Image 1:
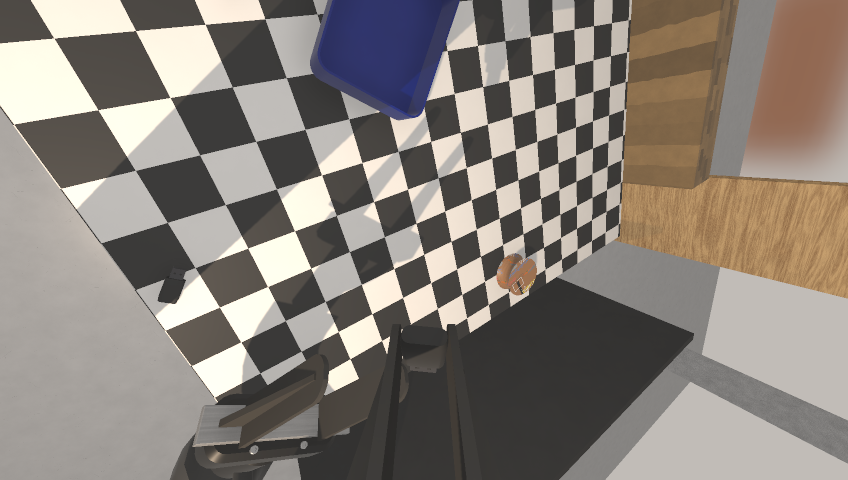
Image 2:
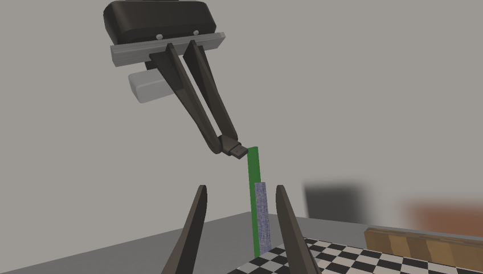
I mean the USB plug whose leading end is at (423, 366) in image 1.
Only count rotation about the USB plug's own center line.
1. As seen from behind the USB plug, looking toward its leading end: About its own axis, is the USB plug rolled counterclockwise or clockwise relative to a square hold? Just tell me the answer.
clockwise
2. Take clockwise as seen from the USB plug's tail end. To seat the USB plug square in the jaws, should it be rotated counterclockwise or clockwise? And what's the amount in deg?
counterclockwise, 5°
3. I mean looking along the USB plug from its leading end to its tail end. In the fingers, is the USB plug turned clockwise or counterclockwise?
counterclockwise
